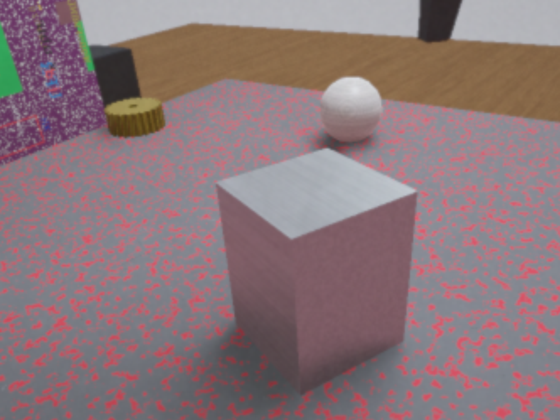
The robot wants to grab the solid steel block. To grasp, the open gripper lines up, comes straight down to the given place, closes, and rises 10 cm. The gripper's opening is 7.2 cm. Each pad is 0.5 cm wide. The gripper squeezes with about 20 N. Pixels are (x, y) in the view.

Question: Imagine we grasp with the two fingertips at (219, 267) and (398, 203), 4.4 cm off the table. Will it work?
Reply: Yes.
